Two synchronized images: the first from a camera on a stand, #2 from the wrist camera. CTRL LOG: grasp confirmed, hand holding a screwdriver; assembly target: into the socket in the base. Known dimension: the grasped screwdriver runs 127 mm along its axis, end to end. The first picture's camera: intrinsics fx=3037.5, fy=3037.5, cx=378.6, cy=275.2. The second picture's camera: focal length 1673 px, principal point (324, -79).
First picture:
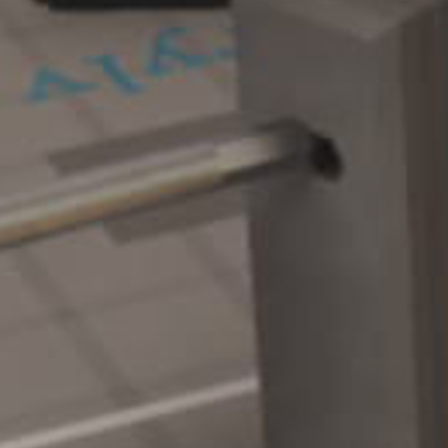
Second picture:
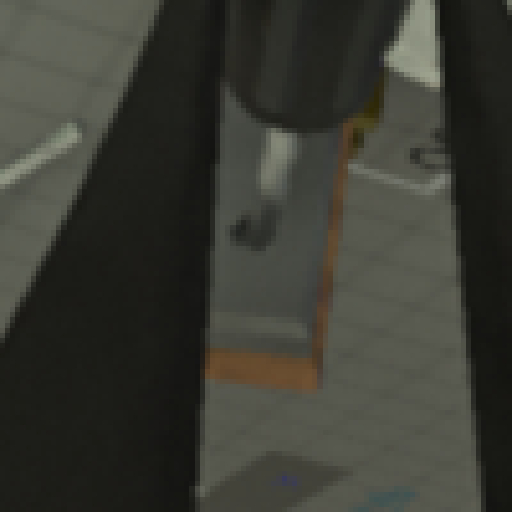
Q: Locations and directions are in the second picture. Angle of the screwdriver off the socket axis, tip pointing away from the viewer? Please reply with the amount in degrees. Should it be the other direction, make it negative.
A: 8

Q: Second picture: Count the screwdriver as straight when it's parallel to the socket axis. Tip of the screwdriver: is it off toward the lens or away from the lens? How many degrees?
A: Away from the lens, 8°

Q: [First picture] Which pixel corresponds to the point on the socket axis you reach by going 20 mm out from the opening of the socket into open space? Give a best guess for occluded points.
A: (149, 247)

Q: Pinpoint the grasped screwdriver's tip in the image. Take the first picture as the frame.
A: (299, 141)

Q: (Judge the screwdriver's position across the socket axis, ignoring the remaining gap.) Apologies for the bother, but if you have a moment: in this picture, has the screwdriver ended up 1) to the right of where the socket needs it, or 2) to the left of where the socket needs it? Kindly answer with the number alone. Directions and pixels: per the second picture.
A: 1

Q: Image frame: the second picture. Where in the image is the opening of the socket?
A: (246, 229)

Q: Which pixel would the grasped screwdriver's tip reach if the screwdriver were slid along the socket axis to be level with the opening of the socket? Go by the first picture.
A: (302, 139)

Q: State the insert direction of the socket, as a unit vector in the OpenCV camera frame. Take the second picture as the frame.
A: [-0.01, 0.58, 0.82]

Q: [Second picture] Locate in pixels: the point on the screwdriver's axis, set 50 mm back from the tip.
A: (288, 114)

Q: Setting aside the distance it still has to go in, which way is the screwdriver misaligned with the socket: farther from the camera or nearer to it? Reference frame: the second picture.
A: Nearer

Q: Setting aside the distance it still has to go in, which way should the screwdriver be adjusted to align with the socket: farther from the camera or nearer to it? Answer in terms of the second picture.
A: Farther

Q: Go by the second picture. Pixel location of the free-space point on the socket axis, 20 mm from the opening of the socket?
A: (242, 167)

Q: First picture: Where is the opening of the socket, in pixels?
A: (320, 160)

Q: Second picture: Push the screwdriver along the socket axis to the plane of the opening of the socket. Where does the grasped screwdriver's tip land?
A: (259, 240)

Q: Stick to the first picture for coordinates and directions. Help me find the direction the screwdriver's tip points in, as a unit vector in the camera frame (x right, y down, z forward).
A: [0.76, -0.24, 0.60]

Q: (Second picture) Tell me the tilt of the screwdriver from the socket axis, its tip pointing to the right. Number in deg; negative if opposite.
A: -5

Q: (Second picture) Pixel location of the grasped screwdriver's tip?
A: (258, 238)

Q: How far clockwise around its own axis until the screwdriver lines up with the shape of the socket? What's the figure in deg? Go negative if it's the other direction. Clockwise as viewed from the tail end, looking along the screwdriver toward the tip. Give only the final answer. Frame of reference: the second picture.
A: 4

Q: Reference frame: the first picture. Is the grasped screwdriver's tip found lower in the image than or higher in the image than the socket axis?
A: higher
